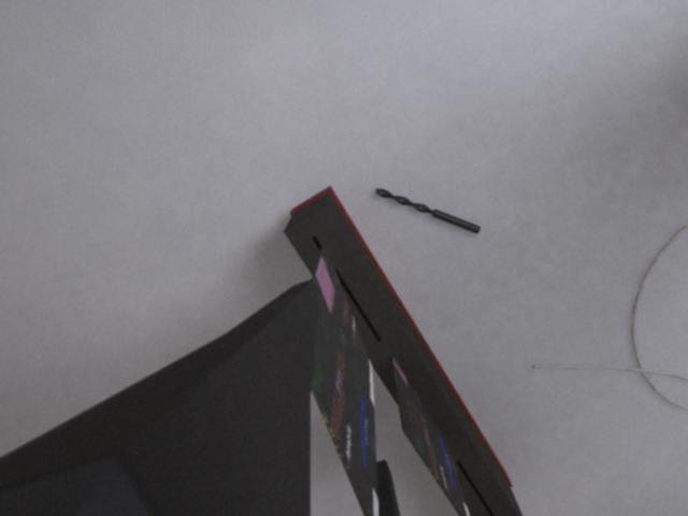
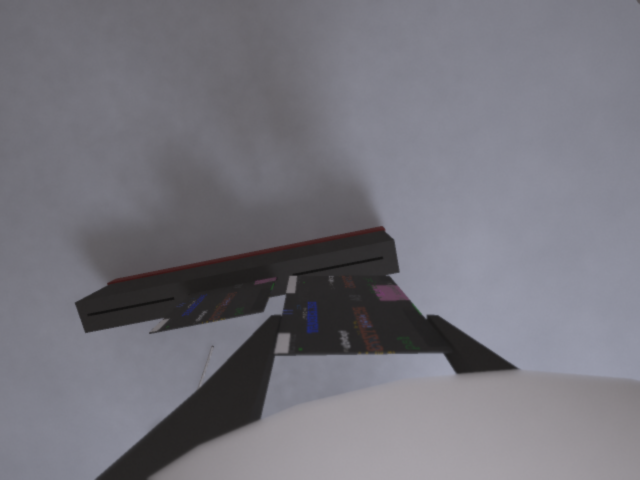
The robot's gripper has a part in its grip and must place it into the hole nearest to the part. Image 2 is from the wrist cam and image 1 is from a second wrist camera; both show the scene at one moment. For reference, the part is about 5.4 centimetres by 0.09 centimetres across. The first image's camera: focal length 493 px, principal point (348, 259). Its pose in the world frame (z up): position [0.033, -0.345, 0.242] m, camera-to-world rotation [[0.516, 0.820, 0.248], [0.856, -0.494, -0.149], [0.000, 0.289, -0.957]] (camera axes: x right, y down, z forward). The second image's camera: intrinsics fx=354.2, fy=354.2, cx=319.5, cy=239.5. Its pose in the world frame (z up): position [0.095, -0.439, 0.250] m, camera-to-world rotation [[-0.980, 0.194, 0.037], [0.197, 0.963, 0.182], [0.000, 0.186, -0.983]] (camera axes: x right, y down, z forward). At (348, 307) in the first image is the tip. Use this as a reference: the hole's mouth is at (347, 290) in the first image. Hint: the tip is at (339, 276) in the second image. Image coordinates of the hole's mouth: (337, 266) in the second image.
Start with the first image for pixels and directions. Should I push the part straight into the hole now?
No. Roll the part 11.4 degrees counterclockwise, as seen from its tail end. Then guide it straight in.
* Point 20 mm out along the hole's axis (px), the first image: (347, 308)
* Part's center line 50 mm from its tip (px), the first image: (344, 370)
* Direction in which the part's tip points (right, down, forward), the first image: [0.03, -0.27, 0.96]
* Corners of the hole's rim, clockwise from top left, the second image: (293, 273), (382, 256), (382, 259), (293, 276)
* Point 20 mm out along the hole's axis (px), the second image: (339, 276)
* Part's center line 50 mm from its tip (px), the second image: (350, 310)
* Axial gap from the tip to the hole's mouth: 19.3 mm
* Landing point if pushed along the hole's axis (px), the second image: (337, 267)
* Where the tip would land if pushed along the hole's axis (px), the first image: (348, 290)
